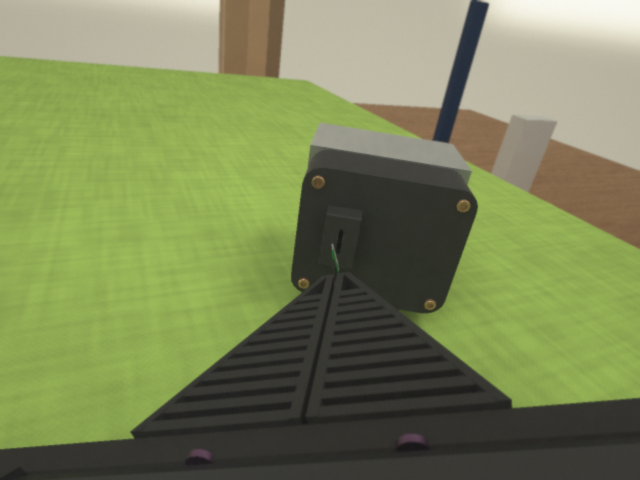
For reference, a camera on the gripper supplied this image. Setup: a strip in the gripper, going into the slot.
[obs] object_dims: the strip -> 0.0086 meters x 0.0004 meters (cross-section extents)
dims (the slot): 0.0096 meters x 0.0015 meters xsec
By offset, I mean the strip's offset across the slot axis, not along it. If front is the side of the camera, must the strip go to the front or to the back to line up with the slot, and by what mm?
To the front, 2.1 mm.
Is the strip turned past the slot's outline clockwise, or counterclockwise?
counterclockwise
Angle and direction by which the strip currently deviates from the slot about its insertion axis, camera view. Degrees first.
22° counterclockwise
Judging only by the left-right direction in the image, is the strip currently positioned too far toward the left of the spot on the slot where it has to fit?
Yes
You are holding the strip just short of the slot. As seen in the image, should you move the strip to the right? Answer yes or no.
Yes
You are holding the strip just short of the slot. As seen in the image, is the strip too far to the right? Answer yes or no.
No
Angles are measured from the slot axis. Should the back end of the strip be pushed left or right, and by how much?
Left, 5°
